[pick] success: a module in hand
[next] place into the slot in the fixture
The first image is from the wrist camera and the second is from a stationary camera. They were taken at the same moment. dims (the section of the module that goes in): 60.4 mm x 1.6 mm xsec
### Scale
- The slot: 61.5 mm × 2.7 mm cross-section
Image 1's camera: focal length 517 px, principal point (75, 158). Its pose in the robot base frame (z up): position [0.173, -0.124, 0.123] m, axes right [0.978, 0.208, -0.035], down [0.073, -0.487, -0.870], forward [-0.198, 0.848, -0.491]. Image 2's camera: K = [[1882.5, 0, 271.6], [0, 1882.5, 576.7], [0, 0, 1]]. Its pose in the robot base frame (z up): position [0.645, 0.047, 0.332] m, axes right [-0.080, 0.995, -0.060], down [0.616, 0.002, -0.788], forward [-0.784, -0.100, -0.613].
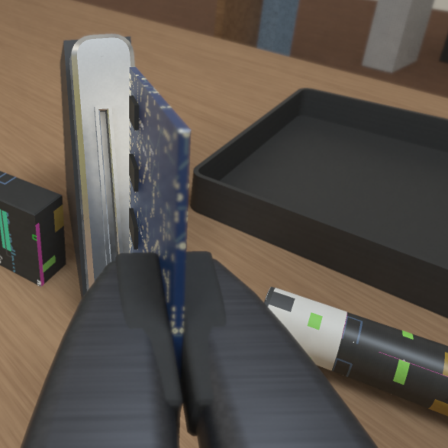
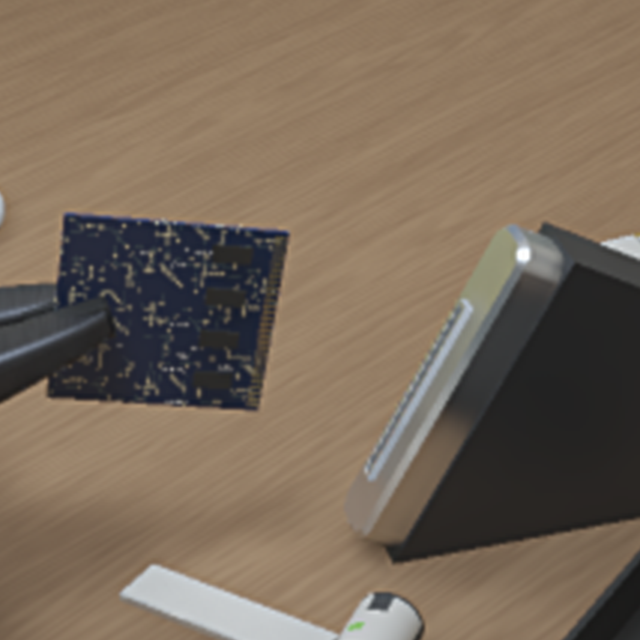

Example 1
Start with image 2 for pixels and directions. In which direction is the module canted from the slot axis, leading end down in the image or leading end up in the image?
Up

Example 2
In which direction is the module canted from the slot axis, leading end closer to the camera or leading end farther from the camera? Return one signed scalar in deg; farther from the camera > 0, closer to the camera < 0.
-12

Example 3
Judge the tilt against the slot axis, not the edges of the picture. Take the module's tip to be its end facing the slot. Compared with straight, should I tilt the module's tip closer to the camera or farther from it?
Farther from the camera.

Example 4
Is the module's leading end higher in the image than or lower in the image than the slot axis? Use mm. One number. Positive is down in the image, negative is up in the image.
-5.7

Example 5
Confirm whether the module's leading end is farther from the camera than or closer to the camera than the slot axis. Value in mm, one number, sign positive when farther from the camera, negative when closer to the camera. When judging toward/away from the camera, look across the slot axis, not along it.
-1.9

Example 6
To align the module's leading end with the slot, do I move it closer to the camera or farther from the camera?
Farther

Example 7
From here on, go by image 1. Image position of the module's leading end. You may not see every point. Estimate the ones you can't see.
(132, 182)

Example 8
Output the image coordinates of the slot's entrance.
(110, 194)

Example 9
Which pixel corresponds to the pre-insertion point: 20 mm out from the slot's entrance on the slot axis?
(118, 197)

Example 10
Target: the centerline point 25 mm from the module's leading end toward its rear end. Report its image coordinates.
(143, 221)

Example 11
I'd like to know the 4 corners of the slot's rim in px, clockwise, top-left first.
(99, 110), (107, 109), (120, 278), (112, 279)

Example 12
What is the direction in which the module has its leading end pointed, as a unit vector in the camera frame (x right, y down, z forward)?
[0.00, -0.29, 0.96]

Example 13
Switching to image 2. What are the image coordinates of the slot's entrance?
(412, 390)

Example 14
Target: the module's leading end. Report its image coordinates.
(273, 323)

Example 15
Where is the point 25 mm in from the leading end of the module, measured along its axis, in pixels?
(190, 317)

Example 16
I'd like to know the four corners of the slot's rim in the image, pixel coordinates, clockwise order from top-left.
(458, 304), (461, 309), (367, 472), (365, 467)

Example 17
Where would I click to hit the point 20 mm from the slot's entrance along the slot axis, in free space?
(357, 372)

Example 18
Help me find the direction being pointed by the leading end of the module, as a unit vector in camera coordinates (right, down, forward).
[0.98, 0.04, 0.20]

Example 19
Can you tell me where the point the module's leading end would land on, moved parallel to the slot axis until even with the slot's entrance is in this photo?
(420, 373)

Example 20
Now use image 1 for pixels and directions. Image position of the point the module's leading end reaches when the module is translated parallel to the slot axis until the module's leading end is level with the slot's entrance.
(107, 177)

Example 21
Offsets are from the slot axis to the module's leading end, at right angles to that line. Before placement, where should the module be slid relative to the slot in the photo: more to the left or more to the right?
It should be slid more to the right.

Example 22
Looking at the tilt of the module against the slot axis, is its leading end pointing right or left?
Right

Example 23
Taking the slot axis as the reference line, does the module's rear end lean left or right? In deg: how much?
4° left
